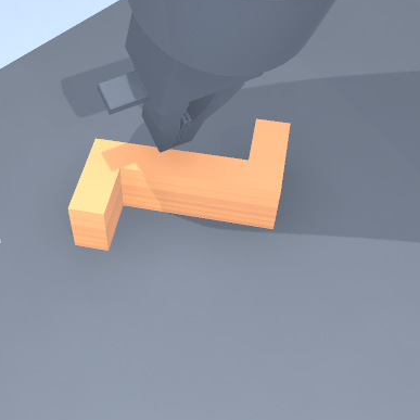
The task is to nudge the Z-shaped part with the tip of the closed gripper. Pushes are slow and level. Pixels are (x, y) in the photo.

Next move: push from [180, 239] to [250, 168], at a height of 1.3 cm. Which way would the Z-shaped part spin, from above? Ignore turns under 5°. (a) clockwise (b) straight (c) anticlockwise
c
